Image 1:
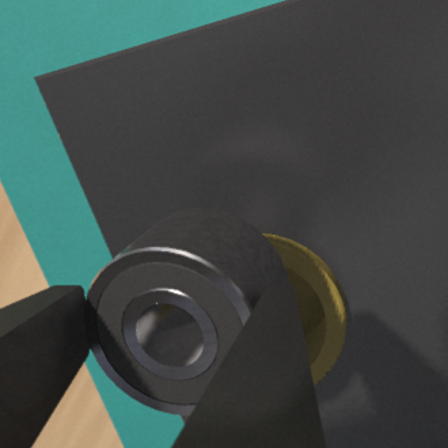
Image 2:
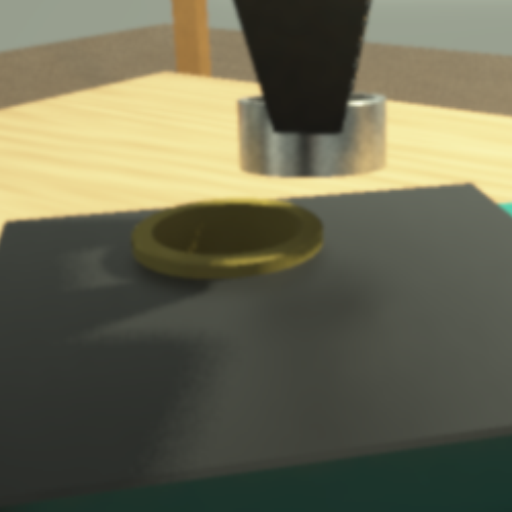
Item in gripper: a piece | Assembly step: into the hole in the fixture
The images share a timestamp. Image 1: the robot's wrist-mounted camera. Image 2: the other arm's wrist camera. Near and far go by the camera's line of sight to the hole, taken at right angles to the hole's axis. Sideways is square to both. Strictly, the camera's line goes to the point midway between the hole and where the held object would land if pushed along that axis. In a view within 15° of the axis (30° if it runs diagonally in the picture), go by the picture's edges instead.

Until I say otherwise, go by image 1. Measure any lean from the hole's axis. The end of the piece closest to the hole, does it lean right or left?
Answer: It leans right.

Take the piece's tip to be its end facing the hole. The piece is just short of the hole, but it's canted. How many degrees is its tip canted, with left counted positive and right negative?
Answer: -7°

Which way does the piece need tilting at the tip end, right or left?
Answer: Left

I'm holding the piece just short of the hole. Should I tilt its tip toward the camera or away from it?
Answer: Away from the camera.

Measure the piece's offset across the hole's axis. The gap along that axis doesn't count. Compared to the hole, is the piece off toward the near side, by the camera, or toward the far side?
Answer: Toward the near side, 12 mm.

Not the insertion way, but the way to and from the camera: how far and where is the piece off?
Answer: 12 mm too close to the camera

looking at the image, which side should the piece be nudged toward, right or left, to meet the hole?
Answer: right

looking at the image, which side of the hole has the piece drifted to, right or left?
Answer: left

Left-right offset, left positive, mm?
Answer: 10 mm
